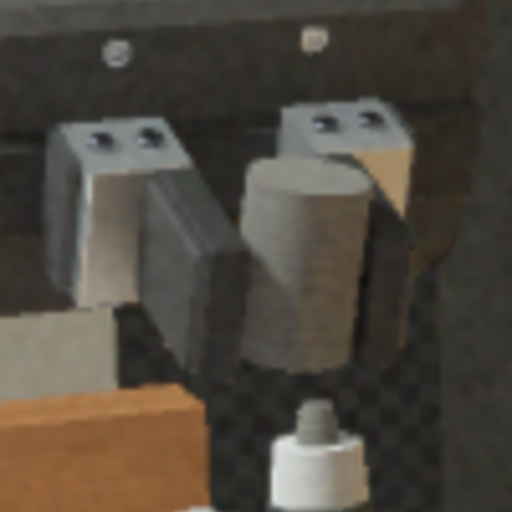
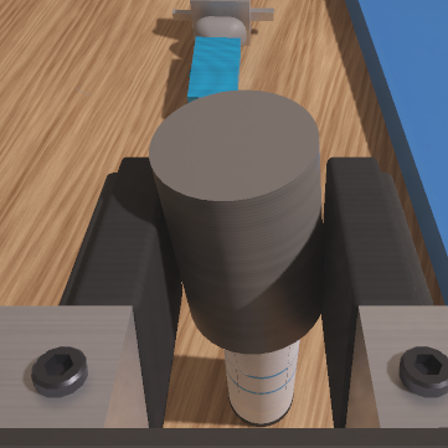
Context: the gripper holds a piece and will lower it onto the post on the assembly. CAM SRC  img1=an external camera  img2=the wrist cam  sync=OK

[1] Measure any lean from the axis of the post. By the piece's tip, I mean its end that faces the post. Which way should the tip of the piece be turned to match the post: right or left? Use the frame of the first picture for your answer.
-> Right
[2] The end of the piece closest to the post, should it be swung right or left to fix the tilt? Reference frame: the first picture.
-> It should be swung right.
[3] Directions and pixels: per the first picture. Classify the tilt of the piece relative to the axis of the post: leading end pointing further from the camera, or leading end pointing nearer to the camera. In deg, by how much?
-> Further, 8.6°
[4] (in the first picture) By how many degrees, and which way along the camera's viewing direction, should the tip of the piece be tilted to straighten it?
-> 8.6° toward the camera
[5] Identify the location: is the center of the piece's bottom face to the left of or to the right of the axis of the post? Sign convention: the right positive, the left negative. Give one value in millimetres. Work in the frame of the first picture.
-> -4.1
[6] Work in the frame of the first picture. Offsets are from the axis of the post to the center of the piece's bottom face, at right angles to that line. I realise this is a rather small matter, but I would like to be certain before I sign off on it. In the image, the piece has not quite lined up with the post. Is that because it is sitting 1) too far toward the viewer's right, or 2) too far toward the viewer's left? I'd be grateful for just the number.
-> 2
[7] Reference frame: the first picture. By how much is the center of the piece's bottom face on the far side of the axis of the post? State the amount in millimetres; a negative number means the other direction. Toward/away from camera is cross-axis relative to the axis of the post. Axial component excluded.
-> 13.0
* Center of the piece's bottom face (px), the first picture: (288, 349)
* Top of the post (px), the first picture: (316, 404)
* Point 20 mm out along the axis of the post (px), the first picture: (312, 276)
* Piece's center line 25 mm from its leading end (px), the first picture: (307, 199)
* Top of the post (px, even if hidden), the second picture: (261, 234)
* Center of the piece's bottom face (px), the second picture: (256, 294)
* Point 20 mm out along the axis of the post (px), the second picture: (261, 159)
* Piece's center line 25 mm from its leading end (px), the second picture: (237, 164)
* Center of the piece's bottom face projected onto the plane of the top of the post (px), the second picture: (257, 313)
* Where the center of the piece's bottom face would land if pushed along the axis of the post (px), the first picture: (289, 388)
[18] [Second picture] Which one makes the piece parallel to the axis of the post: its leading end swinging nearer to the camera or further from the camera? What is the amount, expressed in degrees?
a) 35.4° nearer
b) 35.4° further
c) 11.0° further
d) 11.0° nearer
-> c
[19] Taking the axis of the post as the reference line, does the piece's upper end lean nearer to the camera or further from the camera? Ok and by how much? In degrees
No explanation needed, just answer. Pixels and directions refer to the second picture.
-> Further, 11.0°
